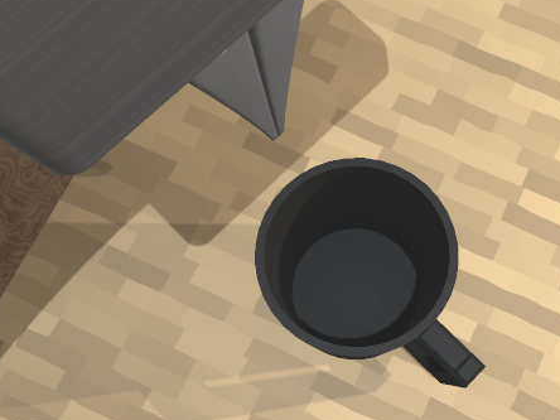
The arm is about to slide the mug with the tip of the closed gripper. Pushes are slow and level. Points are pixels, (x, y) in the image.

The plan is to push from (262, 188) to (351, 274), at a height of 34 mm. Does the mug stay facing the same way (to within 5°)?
Yes.
